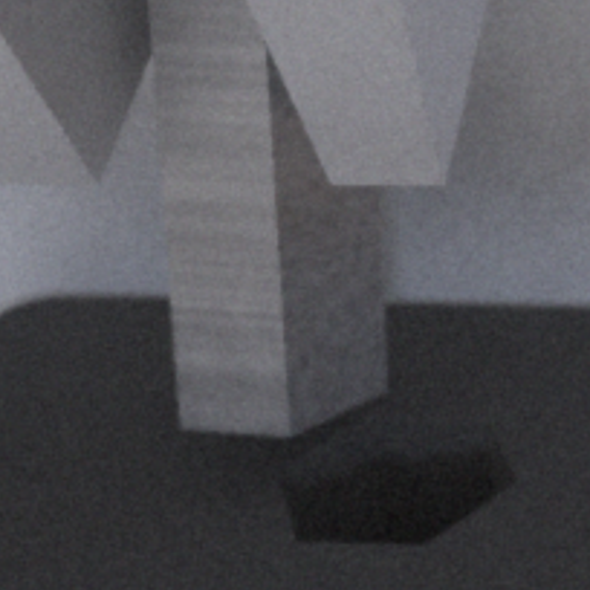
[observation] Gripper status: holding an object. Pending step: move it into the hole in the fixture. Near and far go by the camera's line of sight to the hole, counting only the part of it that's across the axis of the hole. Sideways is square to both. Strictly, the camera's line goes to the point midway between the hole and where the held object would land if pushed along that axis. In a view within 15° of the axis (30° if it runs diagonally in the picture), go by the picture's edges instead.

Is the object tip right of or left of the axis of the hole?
Left
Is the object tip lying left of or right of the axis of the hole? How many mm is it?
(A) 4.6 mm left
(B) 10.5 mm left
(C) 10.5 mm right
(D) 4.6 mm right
A
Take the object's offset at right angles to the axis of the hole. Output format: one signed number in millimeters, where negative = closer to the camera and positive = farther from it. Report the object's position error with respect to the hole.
4.6
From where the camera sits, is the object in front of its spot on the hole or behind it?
behind
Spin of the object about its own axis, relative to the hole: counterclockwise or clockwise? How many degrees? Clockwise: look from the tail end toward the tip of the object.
Clockwise, 5°
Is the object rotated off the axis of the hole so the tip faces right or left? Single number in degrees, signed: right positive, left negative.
-1
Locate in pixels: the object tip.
[284, 383]
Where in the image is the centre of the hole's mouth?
[398, 474]
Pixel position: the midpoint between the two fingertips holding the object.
[272, 15]
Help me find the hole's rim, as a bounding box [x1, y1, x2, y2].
[281, 416, 513, 541]
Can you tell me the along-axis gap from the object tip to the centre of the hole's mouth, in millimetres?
3.0 mm
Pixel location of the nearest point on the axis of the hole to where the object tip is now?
[393, 415]
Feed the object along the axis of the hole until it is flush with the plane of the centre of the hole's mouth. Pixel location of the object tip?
[289, 440]
